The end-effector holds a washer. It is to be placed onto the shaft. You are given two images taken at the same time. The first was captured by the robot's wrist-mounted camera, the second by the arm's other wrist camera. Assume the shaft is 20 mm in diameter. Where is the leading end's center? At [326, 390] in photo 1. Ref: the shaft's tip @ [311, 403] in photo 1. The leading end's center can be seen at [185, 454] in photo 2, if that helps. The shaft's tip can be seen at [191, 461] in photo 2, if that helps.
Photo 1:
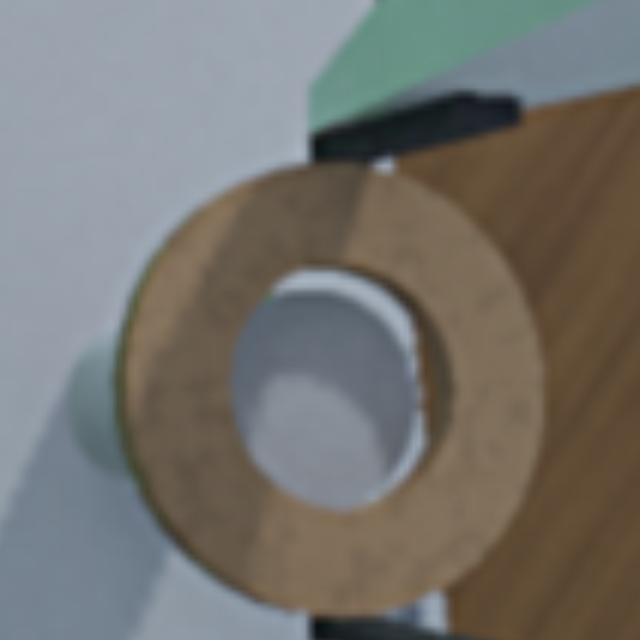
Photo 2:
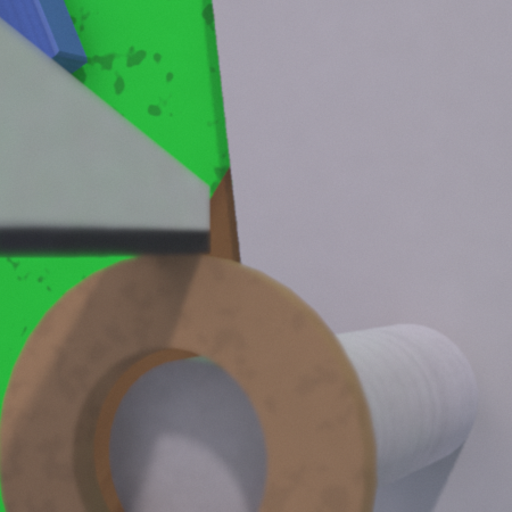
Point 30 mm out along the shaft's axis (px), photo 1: [446, 403]
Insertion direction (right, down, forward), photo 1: [-0.35, 0.00, 0.94]
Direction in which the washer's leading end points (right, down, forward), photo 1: [-0.43, 0.07, 0.90]
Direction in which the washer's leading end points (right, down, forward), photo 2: [0.47, 0.08, 0.88]
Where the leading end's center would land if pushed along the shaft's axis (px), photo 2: [196, 450]
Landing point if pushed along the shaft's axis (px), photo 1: [318, 390]

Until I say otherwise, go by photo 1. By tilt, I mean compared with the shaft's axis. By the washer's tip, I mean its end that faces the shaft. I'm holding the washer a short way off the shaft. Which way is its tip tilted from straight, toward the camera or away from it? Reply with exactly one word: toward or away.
toward

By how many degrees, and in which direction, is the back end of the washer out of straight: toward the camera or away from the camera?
5°, away from the camera

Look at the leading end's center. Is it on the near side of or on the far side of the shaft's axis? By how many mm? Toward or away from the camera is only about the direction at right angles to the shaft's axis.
Far side, 0.6 mm

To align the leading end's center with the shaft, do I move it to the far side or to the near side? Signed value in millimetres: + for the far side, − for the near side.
-0.6

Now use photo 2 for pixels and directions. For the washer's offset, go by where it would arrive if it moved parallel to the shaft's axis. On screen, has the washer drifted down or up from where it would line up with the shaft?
Up

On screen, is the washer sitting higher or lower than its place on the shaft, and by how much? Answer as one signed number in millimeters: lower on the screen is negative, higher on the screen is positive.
+0.8 mm
